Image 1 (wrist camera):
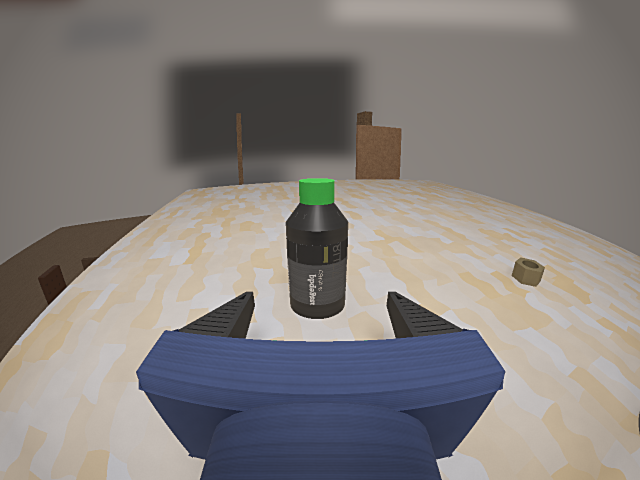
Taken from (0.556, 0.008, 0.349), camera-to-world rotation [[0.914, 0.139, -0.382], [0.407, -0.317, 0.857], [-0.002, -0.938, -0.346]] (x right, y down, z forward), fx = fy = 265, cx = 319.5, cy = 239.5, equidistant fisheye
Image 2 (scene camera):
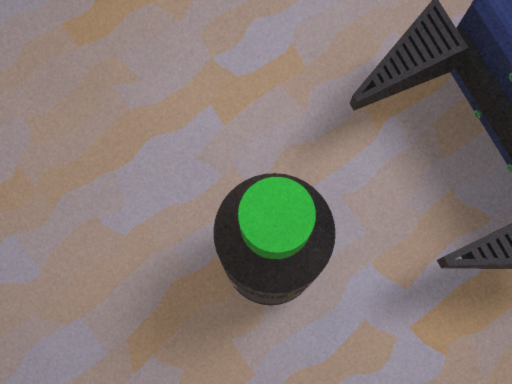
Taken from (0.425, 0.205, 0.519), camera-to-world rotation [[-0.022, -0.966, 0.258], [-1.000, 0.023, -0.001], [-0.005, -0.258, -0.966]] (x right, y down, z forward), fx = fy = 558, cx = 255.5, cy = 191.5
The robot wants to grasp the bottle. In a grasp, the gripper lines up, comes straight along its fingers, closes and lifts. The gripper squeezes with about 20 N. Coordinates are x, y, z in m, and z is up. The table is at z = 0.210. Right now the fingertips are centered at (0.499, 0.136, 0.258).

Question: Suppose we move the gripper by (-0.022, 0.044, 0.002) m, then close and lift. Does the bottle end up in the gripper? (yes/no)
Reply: no

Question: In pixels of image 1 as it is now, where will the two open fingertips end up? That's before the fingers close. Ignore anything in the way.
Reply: (264, 263) and (371, 263)

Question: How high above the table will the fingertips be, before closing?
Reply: 0.049 m

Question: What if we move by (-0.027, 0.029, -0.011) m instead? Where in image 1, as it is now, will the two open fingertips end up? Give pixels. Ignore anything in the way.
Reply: (250, 284) and (359, 285)

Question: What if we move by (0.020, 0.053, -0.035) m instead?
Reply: (317, 308) and (416, 305)

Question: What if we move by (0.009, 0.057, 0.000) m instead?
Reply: (306, 266) and (410, 265)

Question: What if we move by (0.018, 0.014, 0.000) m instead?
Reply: (288, 295) and (416, 293)
